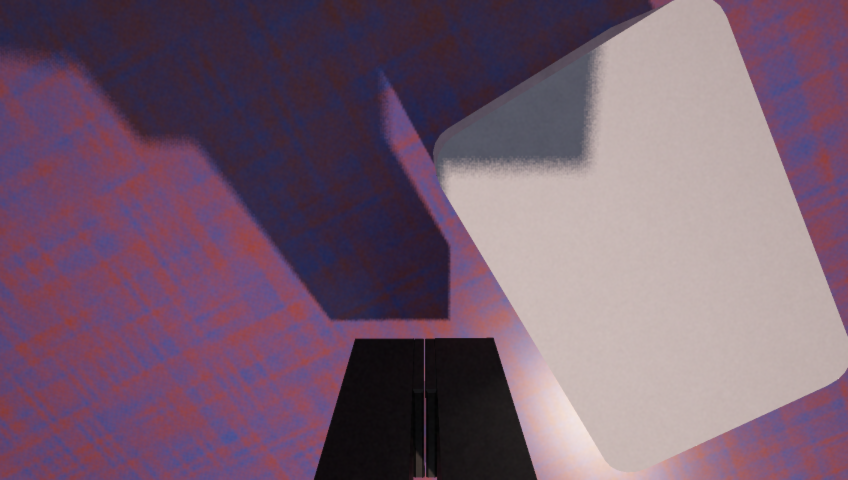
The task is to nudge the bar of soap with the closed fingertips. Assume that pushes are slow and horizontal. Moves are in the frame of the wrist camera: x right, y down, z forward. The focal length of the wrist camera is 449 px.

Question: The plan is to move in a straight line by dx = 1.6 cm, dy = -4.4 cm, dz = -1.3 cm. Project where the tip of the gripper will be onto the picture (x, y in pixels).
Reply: (506, 173)

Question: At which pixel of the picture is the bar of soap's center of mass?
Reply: (628, 250)

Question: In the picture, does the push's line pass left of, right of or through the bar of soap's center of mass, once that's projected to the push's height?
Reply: Left of it

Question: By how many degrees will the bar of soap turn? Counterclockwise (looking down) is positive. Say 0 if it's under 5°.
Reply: -30

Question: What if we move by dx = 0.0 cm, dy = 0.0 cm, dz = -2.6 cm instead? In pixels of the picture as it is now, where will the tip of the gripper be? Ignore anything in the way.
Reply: (424, 426)

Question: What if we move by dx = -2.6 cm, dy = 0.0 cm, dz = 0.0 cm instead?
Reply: (309, 376)
